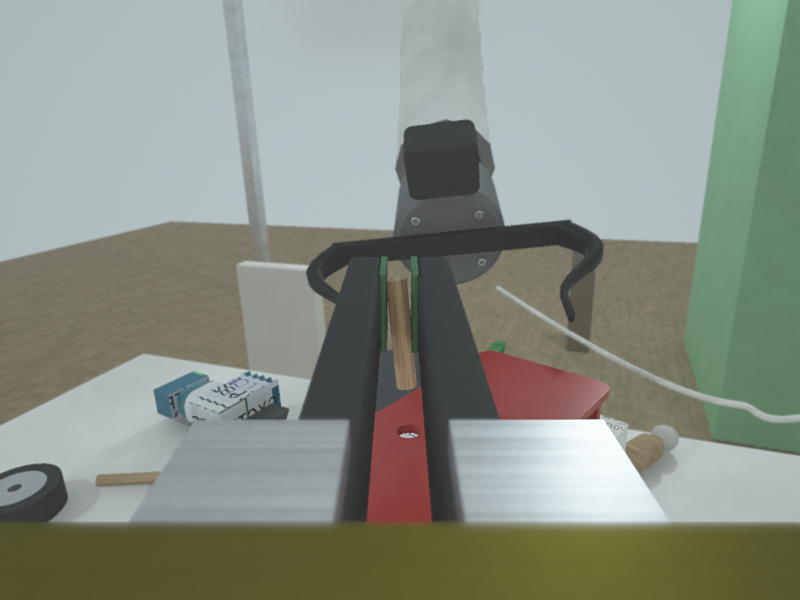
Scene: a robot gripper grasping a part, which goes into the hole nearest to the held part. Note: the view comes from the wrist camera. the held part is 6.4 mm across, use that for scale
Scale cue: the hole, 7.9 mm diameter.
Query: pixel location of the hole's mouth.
(408, 431)
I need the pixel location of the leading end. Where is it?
(406, 385)
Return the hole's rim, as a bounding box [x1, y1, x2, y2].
[396, 424, 421, 438]
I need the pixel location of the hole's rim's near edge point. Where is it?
(409, 438)
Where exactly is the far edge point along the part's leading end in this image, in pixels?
(406, 381)
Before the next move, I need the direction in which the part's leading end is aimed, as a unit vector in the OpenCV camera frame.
[0.09, 0.96, 0.26]
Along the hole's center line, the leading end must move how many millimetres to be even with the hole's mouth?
16 mm
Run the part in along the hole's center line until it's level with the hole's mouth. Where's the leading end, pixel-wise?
(408, 430)
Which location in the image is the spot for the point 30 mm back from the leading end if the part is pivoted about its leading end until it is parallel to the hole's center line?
(403, 294)
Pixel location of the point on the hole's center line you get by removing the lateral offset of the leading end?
(407, 386)
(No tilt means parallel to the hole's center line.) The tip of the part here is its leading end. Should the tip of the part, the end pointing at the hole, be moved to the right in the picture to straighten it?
No
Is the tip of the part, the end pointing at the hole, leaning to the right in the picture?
Yes
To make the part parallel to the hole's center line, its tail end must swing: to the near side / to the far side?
near side
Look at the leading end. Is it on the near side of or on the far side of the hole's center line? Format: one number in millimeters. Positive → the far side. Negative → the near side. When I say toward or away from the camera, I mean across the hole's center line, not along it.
0
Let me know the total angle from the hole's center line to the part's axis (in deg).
5°
